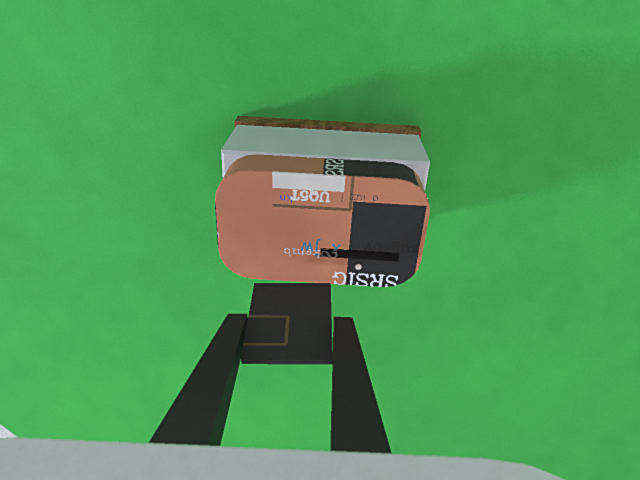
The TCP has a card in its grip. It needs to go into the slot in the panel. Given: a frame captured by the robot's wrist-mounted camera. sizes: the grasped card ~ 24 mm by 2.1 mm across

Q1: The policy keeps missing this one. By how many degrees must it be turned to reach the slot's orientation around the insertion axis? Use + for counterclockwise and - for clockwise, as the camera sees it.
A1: -2.4°
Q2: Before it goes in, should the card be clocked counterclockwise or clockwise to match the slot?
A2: clockwise
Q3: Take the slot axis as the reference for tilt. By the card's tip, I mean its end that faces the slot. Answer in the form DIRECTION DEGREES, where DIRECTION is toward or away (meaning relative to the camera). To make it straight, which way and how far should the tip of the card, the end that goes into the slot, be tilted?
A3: away 3.7
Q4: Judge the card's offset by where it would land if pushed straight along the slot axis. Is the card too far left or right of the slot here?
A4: left
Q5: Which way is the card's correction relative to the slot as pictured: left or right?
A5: Right
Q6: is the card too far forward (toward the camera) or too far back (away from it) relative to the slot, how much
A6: too far back, 7.4 mm
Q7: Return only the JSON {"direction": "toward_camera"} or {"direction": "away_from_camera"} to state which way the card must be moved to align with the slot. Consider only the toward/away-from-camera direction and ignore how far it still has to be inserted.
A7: {"direction": "toward_camera"}
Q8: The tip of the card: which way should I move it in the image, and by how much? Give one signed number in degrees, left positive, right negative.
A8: -2.4°
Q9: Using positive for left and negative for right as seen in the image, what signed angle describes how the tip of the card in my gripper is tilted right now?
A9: 2.4°
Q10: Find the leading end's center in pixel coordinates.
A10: x=292, y=285
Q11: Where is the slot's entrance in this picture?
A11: x=359, y=254
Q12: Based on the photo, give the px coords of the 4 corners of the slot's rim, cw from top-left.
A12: x=320, y=247, x=399, y=252, x=398, y=261, x=320, y=256
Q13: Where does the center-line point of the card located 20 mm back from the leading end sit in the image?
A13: x=289, y=329
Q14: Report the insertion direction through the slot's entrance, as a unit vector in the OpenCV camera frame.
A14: [0.05, -0.51, 0.86]
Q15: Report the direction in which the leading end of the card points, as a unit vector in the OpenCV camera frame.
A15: [0.01, -0.56, 0.83]
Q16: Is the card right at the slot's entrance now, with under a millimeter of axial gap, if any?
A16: no
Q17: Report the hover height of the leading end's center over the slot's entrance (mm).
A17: 8.4
